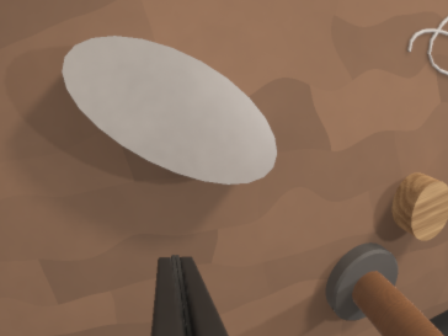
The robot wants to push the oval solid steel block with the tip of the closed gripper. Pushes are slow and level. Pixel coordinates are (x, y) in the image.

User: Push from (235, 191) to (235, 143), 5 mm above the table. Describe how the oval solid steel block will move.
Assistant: It slides, and turns counterclockwise by about 10° (seen from above).
